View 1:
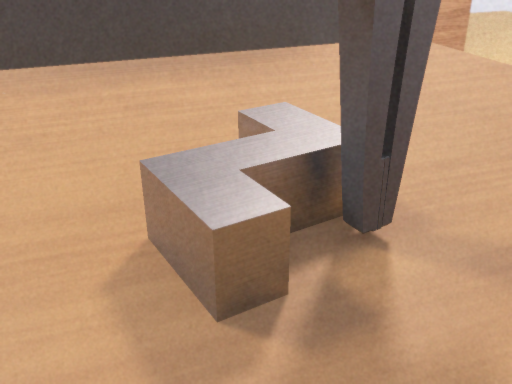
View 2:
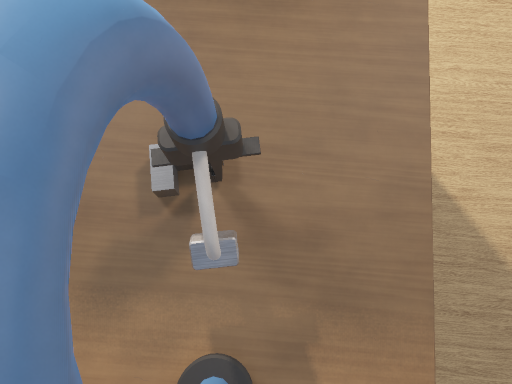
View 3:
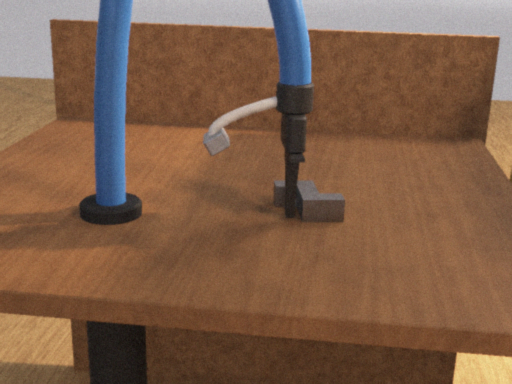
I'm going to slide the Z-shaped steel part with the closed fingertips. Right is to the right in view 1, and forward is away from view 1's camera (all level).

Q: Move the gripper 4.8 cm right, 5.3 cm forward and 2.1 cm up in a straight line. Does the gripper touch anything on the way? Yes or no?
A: No
